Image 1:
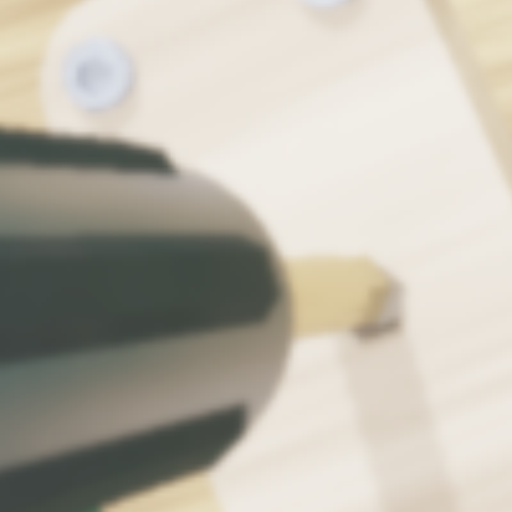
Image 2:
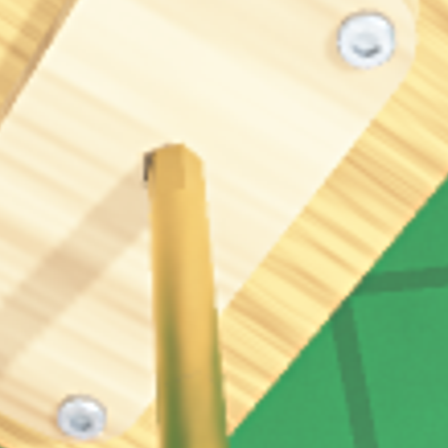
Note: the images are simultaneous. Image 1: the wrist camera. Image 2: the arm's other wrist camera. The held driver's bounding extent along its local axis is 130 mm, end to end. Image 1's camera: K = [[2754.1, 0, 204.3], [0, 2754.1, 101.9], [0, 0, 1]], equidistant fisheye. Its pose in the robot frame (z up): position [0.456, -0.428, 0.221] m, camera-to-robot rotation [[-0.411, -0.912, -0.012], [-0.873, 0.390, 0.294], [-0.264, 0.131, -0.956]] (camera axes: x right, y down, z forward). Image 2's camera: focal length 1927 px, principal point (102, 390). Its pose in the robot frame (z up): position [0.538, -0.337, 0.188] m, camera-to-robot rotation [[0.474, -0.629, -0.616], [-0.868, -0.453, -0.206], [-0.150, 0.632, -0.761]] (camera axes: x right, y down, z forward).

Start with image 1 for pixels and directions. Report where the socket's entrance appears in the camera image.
(365, 305)

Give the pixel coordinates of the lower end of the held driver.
(356, 290)

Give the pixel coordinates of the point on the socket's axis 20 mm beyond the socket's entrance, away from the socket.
(303, 365)

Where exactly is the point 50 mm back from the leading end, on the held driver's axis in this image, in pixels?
(185, 312)

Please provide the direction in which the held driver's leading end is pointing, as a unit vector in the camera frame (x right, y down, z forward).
[0.24, 0.04, 0.97]

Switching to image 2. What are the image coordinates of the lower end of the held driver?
(175, 165)

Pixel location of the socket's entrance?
(169, 172)

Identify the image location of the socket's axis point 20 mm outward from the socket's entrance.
(142, 290)

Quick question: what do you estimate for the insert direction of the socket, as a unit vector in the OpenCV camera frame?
[0.15, -0.63, 0.76]

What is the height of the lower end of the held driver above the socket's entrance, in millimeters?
1 mm

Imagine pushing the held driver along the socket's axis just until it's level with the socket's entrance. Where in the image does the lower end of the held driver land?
(175, 162)

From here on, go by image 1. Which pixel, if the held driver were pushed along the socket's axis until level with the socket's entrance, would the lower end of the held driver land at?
(357, 288)

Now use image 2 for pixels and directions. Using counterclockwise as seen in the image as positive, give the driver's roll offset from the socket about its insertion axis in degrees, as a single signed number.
-14

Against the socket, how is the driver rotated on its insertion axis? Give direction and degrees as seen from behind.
Clockwise 14°

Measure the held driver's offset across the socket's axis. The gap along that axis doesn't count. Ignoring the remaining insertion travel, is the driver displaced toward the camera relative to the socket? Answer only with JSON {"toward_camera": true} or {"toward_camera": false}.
{"toward_camera": true}

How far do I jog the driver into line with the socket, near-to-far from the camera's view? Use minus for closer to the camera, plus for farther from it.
+1 mm

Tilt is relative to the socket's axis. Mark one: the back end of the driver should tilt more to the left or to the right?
left

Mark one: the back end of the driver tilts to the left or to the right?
right

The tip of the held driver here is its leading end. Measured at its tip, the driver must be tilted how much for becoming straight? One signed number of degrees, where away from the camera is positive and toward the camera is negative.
-7°

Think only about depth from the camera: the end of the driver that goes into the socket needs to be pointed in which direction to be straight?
Toward the camera
